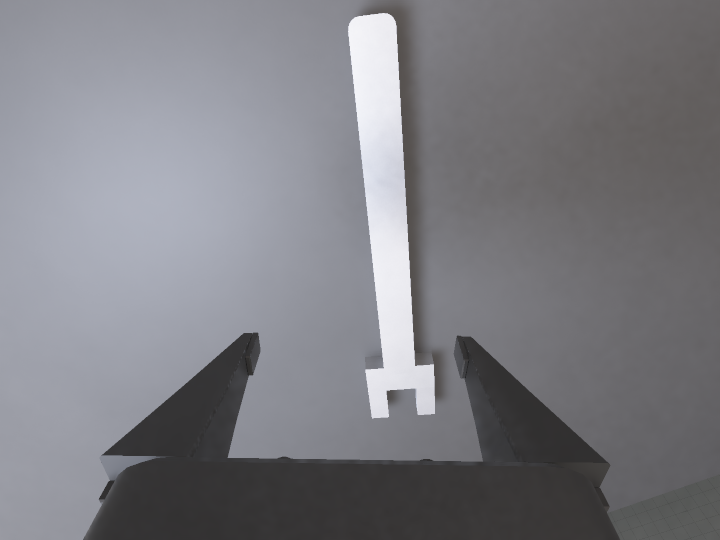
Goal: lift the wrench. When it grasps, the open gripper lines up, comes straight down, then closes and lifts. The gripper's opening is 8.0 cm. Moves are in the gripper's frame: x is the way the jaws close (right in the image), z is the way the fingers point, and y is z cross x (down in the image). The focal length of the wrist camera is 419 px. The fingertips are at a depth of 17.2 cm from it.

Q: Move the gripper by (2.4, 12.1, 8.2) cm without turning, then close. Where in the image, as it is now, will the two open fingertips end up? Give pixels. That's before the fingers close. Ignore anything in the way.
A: (334, 397) and (444, 398)

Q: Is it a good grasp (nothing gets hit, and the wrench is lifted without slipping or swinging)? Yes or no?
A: No

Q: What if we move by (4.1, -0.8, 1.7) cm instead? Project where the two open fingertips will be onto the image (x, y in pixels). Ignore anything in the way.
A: (359, 301) and (543, 304)

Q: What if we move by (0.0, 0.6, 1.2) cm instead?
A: (267, 334) and (447, 336)
